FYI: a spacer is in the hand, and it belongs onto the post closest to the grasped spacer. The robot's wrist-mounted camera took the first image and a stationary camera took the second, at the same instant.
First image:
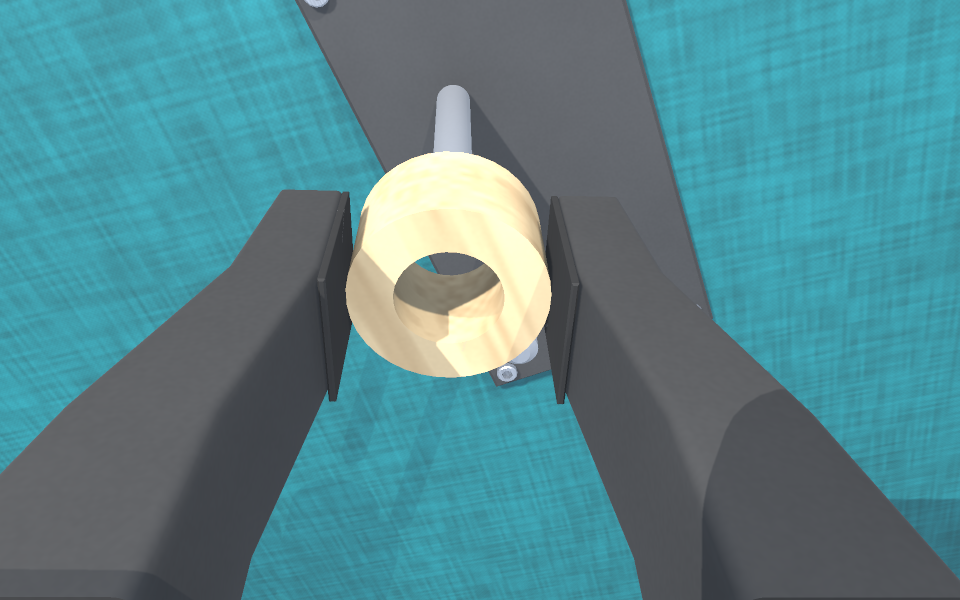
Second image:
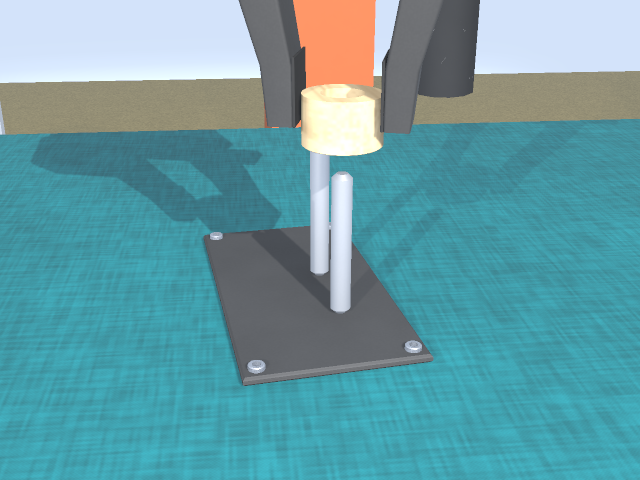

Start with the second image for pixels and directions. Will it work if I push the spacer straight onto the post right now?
Yes. It's lined up and straight, so guide it straight on.
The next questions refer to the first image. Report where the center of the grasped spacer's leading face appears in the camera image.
[450, 234]
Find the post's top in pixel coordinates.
[451, 213]
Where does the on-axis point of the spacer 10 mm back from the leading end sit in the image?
[449, 268]
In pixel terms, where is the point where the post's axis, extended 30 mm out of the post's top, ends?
[450, 317]
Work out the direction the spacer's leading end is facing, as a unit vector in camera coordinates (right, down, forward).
[-0.02, -0.58, 0.82]
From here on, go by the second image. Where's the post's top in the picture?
[342, 173]
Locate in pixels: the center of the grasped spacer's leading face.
[342, 144]
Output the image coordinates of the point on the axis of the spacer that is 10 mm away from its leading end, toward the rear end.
[342, 115]
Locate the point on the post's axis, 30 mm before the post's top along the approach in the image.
[343, 89]
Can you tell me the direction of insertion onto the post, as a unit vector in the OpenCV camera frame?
[0.00, 0.92, 0.39]
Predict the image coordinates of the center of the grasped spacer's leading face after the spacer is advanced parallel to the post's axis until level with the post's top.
[341, 175]
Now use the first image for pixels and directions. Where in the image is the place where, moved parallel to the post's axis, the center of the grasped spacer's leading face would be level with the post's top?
[450, 200]
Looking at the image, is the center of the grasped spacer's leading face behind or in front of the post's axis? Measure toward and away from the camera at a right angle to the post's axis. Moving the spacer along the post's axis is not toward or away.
in front
